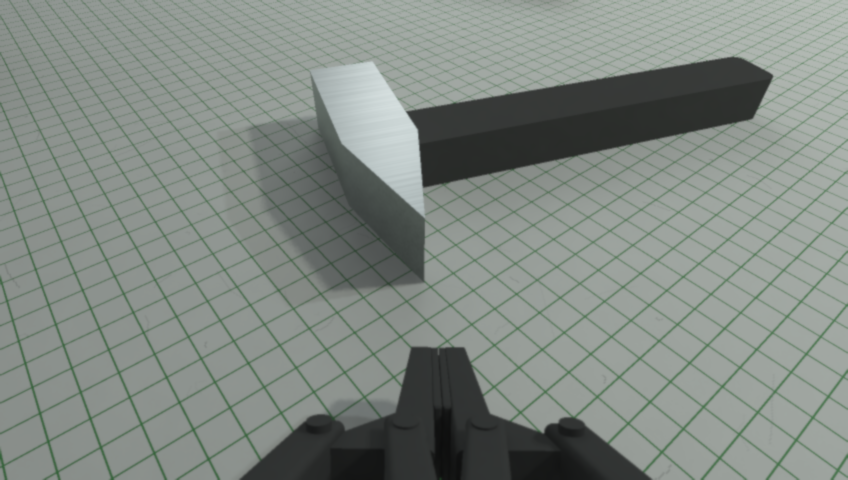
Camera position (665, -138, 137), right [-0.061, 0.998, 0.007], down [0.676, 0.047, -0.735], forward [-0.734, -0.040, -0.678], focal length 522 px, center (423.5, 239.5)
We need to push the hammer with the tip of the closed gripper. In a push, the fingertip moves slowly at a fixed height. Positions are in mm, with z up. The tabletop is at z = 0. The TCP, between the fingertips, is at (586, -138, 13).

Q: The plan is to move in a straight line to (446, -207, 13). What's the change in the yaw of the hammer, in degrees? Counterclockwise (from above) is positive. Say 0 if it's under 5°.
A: 0

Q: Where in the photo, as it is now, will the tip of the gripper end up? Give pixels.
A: (304, 112)

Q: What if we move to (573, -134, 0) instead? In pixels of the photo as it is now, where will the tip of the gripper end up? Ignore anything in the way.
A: (450, 365)

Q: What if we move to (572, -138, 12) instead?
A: (439, 340)
